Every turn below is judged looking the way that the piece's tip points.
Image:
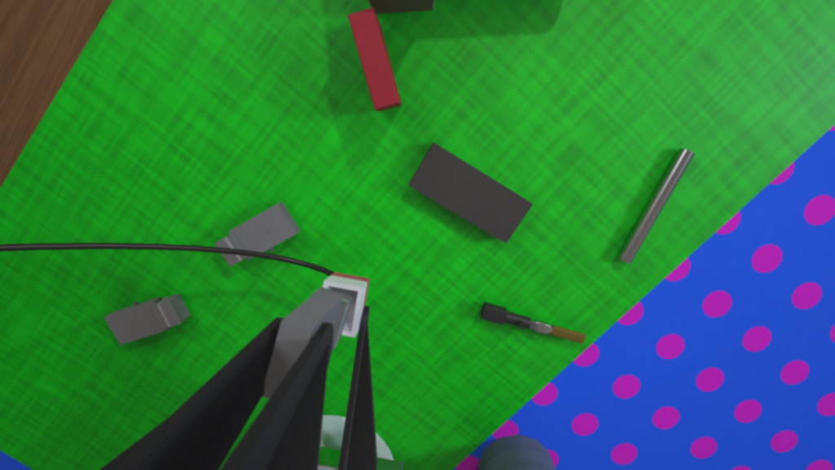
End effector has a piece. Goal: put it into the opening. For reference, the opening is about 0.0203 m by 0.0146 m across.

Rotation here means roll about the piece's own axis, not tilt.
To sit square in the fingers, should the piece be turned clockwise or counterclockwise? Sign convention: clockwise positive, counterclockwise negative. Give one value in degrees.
-11

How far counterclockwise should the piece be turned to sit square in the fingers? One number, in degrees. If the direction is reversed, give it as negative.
11
